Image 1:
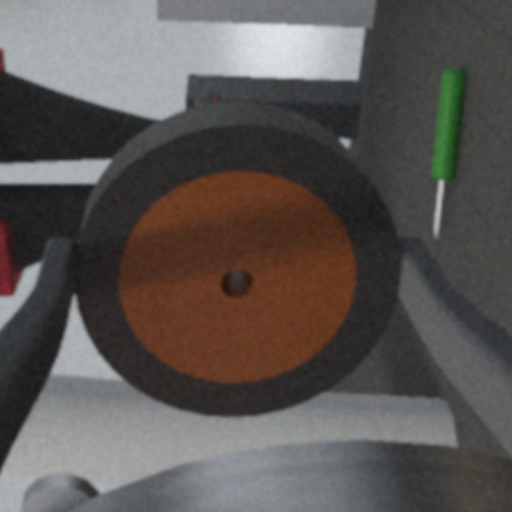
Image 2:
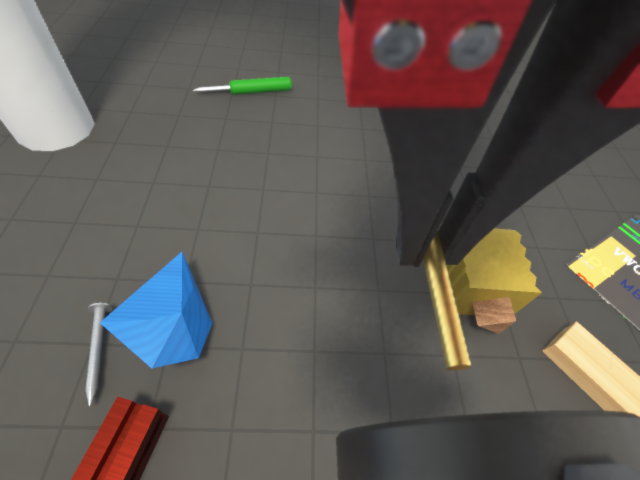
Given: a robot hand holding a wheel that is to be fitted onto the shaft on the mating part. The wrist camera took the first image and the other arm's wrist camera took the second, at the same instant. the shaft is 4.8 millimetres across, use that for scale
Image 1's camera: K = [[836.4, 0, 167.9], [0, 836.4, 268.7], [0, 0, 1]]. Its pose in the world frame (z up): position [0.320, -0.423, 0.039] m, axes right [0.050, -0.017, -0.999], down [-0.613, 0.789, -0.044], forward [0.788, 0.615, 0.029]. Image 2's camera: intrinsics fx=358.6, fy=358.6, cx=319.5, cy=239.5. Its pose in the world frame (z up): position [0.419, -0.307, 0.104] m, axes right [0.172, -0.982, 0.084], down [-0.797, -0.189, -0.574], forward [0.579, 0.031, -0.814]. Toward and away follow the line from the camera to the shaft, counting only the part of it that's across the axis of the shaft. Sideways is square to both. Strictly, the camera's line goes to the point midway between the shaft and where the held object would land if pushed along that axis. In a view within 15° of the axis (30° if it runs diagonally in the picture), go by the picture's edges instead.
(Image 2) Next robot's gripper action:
It's lined up and straight, so push it straight on.
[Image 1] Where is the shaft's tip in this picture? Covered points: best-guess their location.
(227, 222)
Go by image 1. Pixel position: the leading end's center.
(231, 247)
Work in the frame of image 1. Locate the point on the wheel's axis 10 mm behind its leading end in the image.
(235, 274)
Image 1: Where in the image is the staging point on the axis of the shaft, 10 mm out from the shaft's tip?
(230, 245)
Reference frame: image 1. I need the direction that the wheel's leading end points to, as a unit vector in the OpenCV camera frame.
[0.00, -0.44, 0.90]
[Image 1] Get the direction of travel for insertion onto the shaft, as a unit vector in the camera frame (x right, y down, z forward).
[0.00, -0.44, 0.90]
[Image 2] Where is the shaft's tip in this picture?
(458, 367)
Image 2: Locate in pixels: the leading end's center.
(472, 428)
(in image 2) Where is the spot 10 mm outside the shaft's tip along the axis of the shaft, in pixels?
(471, 423)
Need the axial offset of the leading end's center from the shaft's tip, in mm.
10.9 mm
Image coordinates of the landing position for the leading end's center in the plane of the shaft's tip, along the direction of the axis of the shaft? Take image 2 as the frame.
(458, 367)
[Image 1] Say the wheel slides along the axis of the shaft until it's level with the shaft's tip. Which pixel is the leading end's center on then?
(227, 222)
